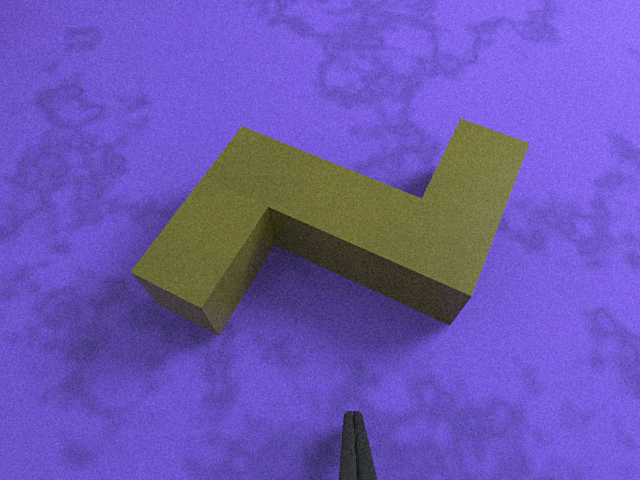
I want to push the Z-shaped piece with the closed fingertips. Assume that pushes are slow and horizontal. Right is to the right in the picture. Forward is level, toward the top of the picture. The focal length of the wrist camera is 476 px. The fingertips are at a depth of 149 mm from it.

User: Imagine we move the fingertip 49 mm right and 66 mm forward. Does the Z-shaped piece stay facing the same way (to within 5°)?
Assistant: No.
